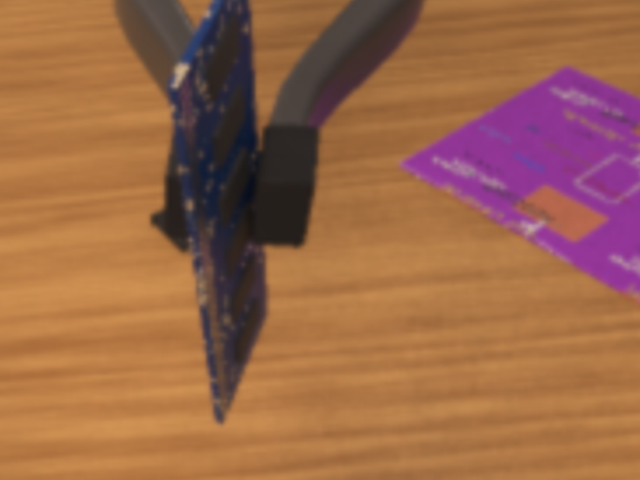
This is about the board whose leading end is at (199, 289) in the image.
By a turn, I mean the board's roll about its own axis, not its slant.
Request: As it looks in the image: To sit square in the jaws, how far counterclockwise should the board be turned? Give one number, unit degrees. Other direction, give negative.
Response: -7

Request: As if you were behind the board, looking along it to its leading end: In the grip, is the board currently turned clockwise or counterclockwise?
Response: Clockwise

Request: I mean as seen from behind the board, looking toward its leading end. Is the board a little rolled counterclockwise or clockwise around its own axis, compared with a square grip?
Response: Clockwise
